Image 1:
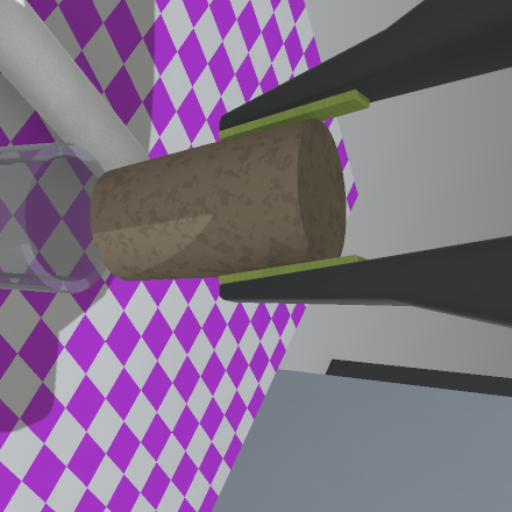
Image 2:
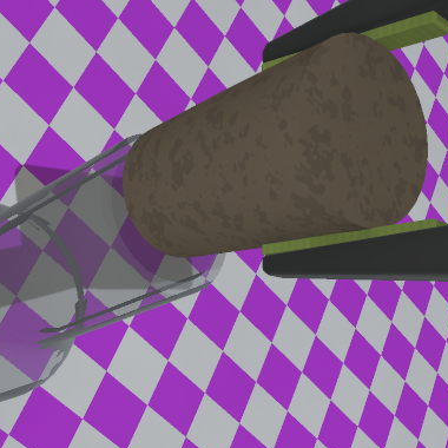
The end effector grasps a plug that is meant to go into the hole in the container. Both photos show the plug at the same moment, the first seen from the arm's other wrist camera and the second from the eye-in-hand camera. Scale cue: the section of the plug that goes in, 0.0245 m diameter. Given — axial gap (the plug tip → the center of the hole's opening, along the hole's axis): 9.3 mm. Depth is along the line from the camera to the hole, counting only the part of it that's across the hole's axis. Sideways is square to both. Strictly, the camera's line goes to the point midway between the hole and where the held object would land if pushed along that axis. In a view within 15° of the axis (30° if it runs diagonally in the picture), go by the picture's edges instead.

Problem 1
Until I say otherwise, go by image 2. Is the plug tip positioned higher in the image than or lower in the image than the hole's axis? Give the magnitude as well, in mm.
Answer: Higher, 2.7 mm
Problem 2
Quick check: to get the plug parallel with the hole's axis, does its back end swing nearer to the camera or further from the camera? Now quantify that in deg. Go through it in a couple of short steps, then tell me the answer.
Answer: If it were straight, the plug would be seen about 46° from end-on
It's seen about 39° from end-on
Its back end leans 46 - 39 = 7° nearer to the camera, so its tip points further from the camera
=> Further, 7°
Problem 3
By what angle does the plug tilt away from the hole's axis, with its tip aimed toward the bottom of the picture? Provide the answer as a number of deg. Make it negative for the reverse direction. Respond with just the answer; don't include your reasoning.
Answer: -5
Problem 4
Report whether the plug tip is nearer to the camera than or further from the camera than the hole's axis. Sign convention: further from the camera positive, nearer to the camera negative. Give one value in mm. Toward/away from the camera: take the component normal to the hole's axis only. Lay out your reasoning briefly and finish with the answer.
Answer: Image 2: tip at (177, 192), hole at (167, 214)
Image 1: tip at (122, 226), hole at (70, 219)
Let g be the gap along the axis, d the offset away from image 2's camera, and s the offset downward in image 2
s ≈ -2.7 mm
In image 2 it looks 3.1 mm out along the axis: 0.71 g + 0.71 d + 0.01 s = 3.1
In image 1 it looks 10.5 mm out along the axis: 0.73 g - 0.66 d - 0.18 s = 10.5
Solving: g = 9.3 mm, d = -4.9 mm
=> -4.9
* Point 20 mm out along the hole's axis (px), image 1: (148, 219)
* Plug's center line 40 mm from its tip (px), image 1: (308, 198)
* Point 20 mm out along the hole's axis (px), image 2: (244, 177)
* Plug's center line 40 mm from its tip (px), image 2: (351, 137)
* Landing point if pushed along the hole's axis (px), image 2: (143, 209)
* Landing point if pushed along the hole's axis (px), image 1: (88, 226)
